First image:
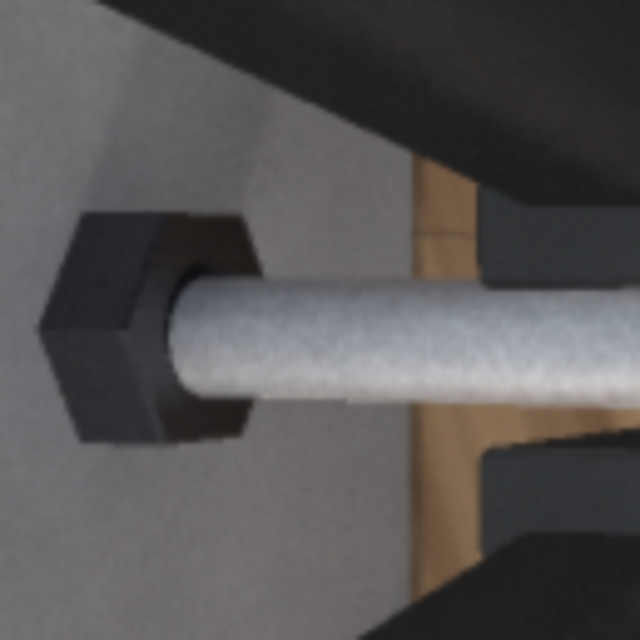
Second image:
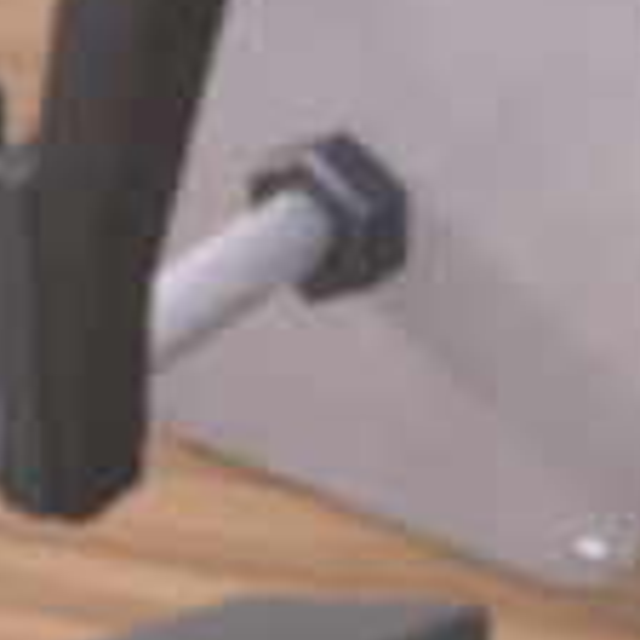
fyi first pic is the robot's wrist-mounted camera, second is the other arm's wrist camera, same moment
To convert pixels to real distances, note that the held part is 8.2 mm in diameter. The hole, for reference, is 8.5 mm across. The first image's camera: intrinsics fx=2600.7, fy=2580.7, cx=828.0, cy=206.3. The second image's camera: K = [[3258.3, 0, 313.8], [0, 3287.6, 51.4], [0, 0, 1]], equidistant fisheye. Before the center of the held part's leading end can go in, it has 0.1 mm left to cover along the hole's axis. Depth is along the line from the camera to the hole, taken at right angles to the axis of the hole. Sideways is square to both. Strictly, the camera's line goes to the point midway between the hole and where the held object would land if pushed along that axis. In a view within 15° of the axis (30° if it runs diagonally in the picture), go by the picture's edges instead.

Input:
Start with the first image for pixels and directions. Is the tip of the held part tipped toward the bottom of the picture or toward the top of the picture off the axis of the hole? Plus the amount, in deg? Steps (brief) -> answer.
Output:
Tip at [206, 336]
30 mm back along its center line: [597, 343]
If it were straight, that would be at [597, 343]
The difference has a component of 0.0 px toward the bottom of the picture
At about 15.58 px/mm, that's 0.0 / 15.58 = 0.0 mm
Its back end leans asin(0.0 / 30) = 0° that way
=> 0 degrees
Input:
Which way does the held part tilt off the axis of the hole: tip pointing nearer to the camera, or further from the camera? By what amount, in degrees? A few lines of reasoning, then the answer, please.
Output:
Tip at [206, 336]
30 mm back along its center line: [597, 343]
If it were straight, that would be at [597, 343]
The difference has a component of 0.0 px further from the camera
At about 7.29 px/mm, that's 0.0 / 7.29 = 0.0 mm
Its back end leans asin(0.0 / 30) = 0° that way
=> 0 degrees
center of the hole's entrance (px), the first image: [207, 327]
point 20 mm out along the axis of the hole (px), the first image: [461, 331]
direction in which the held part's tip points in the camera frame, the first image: [-0.92, 0.00, 0.38]
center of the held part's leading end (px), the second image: [301, 228]
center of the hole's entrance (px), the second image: [307, 231]
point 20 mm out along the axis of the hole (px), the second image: [189, 312]
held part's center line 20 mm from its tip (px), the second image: [183, 308]
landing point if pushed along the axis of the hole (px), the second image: [302, 227]
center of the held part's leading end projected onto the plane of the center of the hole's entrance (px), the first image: [204, 336]
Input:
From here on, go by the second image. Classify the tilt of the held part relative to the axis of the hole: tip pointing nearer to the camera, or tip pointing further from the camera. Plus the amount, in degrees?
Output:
0 degrees
